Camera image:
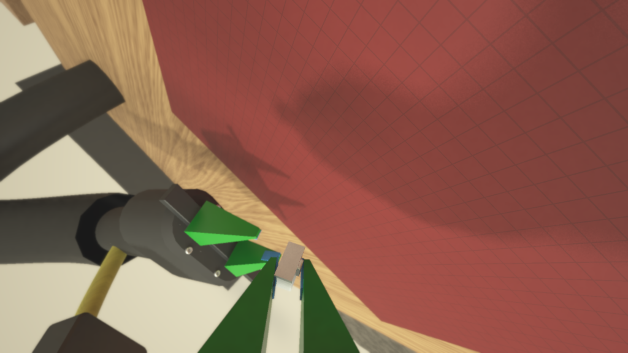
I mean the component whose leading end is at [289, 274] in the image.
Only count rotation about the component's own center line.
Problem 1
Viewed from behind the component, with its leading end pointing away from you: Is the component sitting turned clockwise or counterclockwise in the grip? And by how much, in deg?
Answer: 16.9° clockwise
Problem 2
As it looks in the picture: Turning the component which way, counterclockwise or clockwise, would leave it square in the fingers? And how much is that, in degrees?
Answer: 16.9° counterclockwise
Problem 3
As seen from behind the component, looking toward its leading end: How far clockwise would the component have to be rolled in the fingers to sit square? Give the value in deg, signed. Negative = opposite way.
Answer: -16.9
